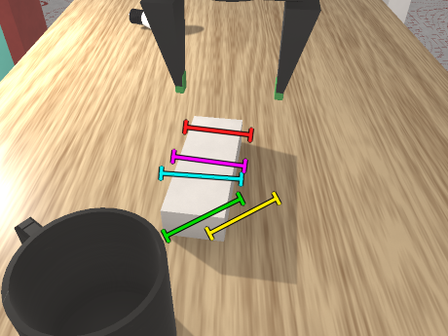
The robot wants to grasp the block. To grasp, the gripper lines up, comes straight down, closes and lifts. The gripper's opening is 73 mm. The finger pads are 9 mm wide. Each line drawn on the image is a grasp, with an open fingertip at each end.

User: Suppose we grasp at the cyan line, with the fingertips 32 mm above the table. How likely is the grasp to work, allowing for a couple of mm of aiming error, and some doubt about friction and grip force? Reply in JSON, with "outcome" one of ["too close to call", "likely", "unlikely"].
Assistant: {"outcome": "unlikely"}
